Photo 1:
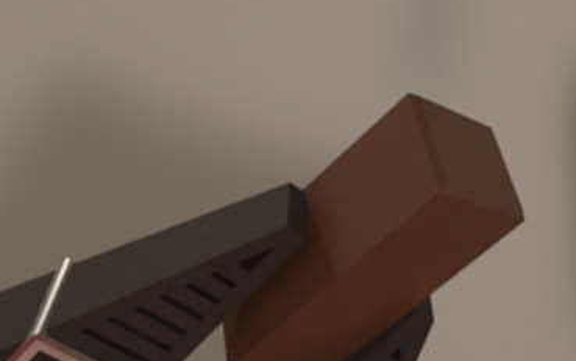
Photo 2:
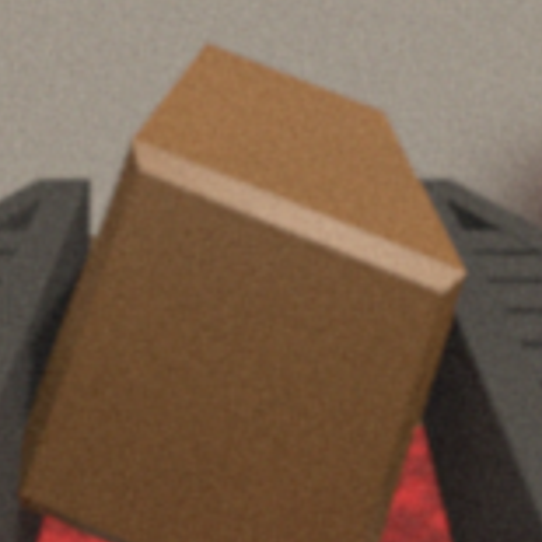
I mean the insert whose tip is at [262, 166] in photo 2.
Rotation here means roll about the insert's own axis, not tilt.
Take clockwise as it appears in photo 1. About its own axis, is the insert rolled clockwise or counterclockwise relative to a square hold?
counterclockwise
